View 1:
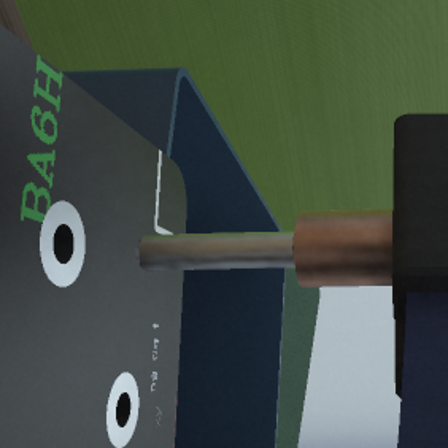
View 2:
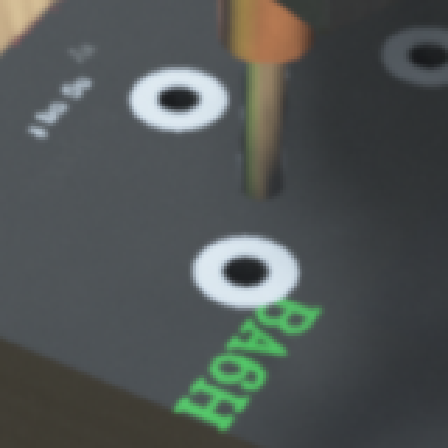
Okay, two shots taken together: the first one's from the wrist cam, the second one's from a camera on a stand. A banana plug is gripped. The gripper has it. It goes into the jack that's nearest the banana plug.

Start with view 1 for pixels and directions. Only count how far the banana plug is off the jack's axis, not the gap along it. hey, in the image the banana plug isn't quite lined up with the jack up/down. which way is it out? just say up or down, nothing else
down

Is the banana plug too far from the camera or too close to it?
Too close to the camera, by 1 mm.

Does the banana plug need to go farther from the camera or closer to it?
Farther from the camera, by 1 mm.
